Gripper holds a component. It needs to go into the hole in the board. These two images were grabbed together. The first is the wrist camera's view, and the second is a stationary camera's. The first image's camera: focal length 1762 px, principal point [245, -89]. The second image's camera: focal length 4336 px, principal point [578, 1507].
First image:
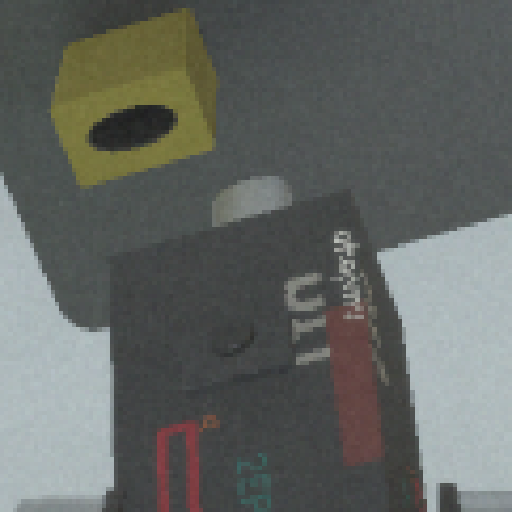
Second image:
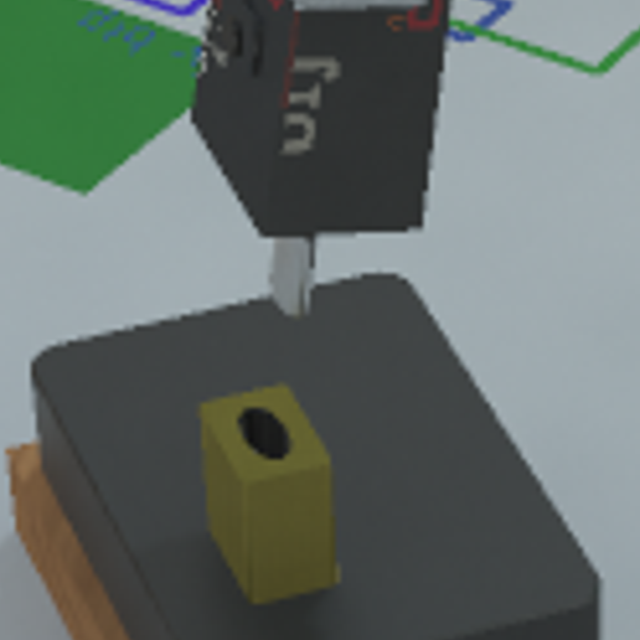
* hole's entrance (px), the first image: [132, 128]
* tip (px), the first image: [250, 191]
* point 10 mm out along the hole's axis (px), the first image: [124, 183]
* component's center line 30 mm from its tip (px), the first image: [272, 464]
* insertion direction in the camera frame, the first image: [0.00, -0.34, 0.94]
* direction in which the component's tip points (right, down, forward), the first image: [-0.05, -0.50, 0.87]
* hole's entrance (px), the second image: [264, 433]
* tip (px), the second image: [287, 298]
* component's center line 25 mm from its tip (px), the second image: [324, 39]
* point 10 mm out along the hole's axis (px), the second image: [258, 337]
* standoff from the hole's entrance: 6.8 mm
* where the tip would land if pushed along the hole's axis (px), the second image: [291, 363]
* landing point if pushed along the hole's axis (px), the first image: [250, 154]

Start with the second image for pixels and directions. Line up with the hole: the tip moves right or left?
left

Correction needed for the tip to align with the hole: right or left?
left

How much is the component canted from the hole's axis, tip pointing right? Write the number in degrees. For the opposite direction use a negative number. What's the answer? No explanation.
-10

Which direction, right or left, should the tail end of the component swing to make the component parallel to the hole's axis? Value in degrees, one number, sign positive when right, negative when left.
-10

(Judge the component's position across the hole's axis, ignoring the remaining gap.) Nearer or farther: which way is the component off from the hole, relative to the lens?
Farther

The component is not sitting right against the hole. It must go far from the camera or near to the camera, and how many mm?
Near to the camera, by 10.2 mm.

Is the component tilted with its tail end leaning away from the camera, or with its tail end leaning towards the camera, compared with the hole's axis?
away

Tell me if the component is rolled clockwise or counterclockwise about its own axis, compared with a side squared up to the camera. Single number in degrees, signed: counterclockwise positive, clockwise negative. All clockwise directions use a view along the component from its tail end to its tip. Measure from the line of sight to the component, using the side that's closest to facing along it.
23

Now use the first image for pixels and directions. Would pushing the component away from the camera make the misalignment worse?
Yes

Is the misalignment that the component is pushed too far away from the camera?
Yes

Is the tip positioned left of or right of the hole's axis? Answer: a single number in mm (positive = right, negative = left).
10.5
